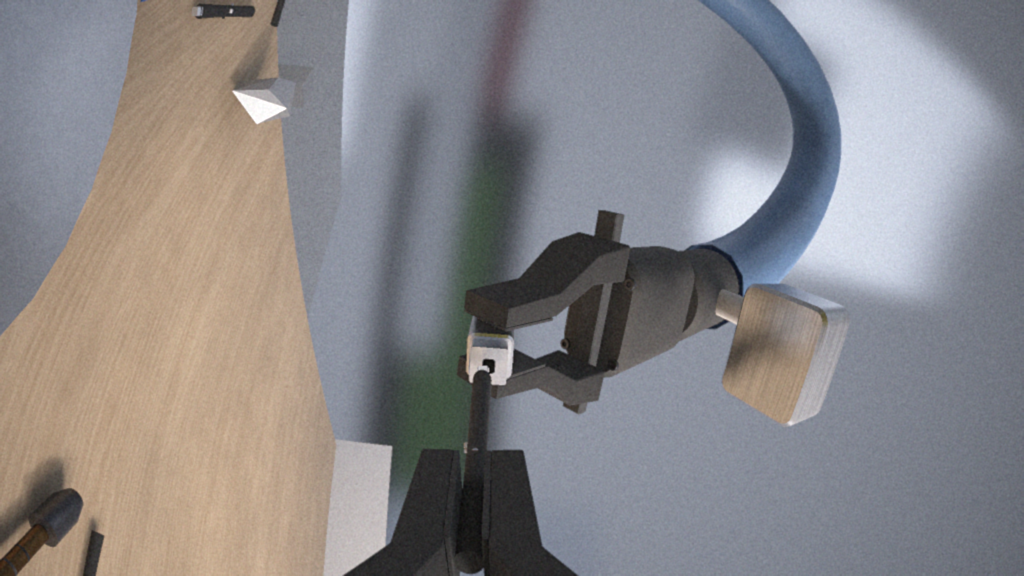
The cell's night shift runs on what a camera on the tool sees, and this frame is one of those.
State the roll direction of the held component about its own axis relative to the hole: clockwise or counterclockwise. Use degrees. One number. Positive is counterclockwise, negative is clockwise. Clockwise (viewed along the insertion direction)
4
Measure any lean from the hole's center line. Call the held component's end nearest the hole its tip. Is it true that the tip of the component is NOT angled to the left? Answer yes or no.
no
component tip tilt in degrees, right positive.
-2
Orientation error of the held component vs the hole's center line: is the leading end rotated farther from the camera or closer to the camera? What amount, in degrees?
closer, 1°
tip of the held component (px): (482, 372)
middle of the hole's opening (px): (488, 366)
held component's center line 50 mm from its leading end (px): (473, 500)
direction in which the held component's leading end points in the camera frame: [-0.01, -0.35, 0.94]
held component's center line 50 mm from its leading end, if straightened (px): (466, 495)
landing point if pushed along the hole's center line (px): (483, 365)
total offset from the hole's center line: 1 mm
